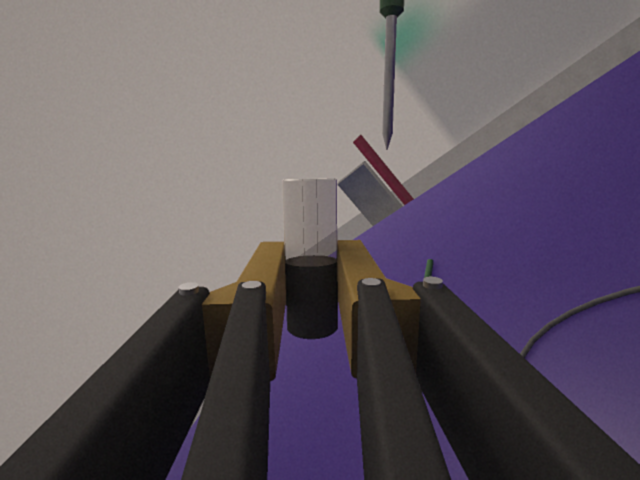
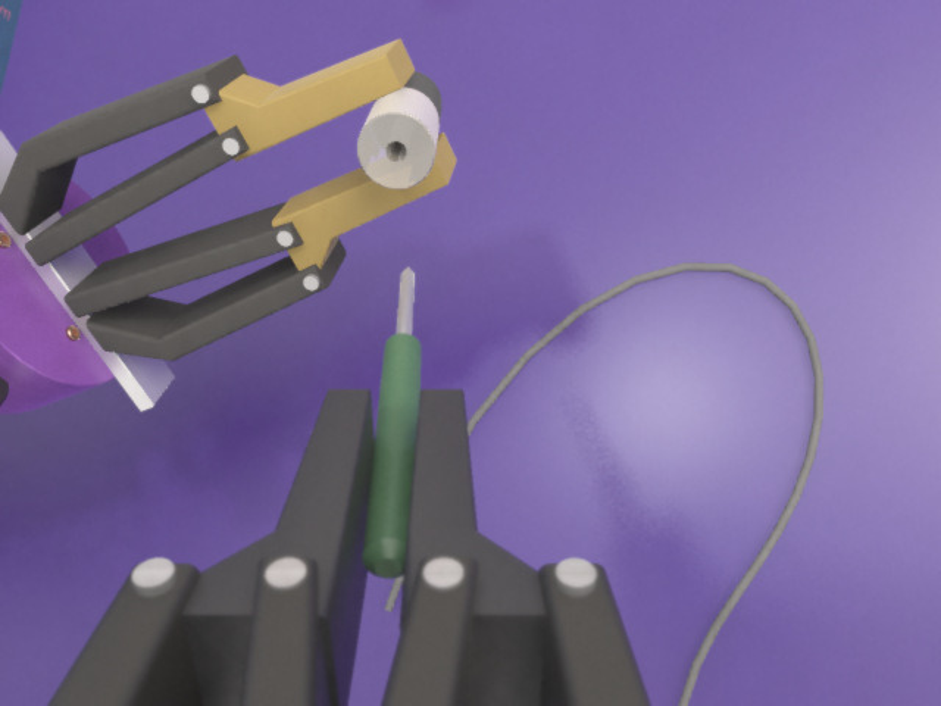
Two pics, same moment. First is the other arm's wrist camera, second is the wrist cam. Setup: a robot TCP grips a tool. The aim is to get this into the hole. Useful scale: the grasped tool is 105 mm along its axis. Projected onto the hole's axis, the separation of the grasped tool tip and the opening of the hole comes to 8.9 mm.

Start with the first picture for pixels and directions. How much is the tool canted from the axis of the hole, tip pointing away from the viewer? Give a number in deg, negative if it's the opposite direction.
-2
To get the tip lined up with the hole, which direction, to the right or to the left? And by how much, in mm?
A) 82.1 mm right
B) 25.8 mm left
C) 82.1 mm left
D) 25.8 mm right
B
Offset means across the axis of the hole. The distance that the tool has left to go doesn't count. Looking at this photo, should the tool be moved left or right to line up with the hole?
It should be moved left.
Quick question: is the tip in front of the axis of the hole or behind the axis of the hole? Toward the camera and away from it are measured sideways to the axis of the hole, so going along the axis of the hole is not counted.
In front
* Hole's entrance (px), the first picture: [309, 178]
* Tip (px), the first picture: [386, 149]
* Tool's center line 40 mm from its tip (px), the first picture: [391, 16]
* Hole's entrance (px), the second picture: [396, 151]
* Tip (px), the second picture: [408, 267]
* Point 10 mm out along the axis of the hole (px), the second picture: [392, 163]
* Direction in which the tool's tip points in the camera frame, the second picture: [-0.04, -0.49, 0.87]
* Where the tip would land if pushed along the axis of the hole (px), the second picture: [410, 254]
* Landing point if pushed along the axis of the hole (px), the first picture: [386, 177]
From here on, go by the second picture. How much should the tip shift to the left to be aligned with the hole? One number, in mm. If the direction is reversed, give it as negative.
8.8
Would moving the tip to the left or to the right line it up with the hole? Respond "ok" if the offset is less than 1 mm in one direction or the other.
Left
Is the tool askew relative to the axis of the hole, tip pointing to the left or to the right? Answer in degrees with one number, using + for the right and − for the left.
-2
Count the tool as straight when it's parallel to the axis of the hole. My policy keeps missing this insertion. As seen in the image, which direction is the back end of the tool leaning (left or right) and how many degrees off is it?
Right, 2 degrees
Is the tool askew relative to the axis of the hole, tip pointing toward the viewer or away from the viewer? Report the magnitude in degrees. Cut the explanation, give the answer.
0°
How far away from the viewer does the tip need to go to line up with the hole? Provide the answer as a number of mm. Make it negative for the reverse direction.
-24.9
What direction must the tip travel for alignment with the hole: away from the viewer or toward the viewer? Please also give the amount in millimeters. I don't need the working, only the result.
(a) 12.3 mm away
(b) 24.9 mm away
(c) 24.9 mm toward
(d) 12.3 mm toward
c
